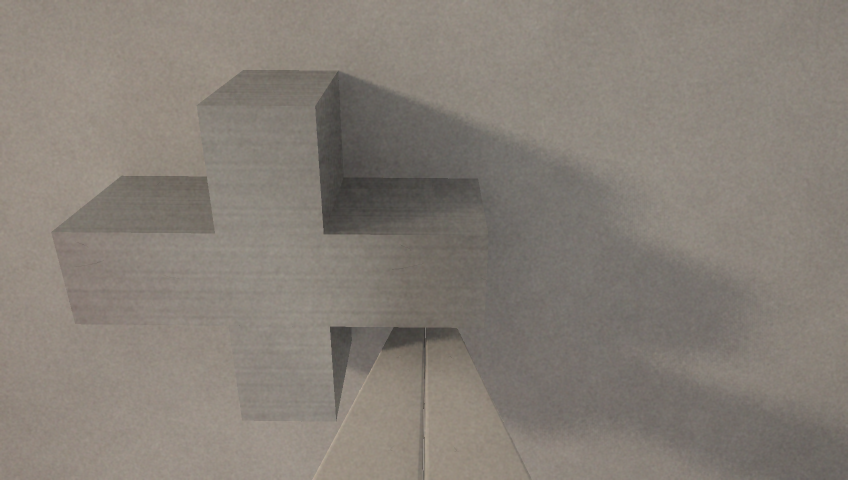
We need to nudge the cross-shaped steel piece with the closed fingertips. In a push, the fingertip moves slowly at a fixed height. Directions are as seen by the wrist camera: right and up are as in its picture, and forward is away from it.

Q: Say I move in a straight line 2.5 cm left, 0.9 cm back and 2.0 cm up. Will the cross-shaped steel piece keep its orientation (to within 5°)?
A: Yes

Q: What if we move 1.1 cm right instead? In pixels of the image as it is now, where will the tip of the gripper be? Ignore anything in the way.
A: (471, 343)

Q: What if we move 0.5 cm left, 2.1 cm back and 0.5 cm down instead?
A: (398, 384)

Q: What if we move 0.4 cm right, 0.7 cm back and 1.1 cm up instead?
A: (444, 297)
